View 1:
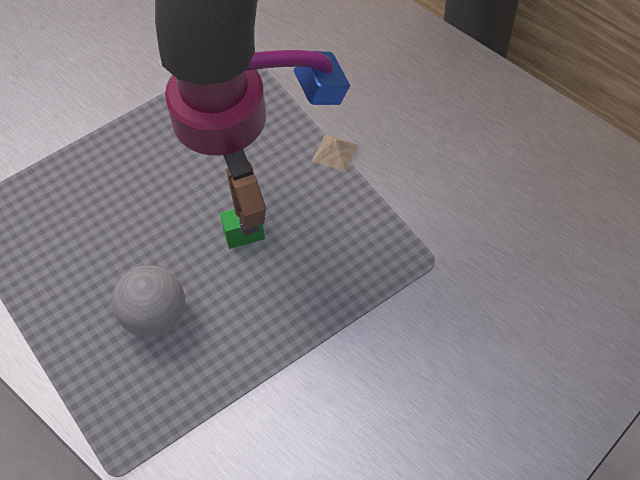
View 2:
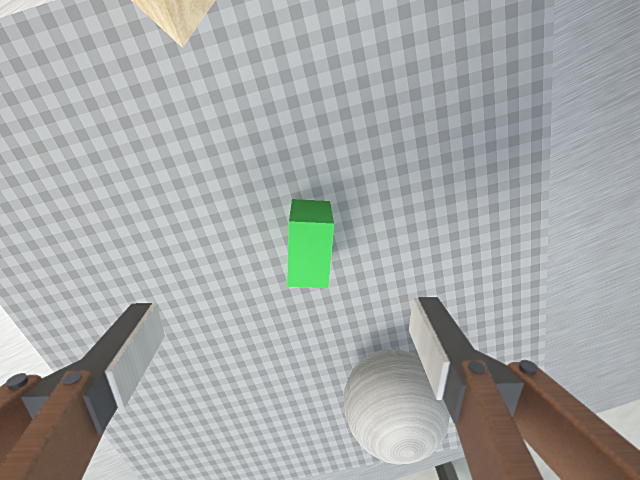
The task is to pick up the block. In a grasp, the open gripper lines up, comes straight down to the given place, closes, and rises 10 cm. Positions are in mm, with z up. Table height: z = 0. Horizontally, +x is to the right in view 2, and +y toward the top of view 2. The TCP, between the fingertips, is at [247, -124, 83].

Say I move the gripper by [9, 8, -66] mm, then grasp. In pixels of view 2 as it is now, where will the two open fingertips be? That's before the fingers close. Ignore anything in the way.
[220, 233] and [396, 230]

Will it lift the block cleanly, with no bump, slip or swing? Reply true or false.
true

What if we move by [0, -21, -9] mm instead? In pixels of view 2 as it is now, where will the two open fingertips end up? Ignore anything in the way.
[178, 344] and [399, 338]

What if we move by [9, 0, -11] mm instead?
[192, 303] and [423, 298]

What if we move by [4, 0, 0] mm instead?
[172, 319] and [421, 313]

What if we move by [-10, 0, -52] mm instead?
[180, 258] and [366, 254]
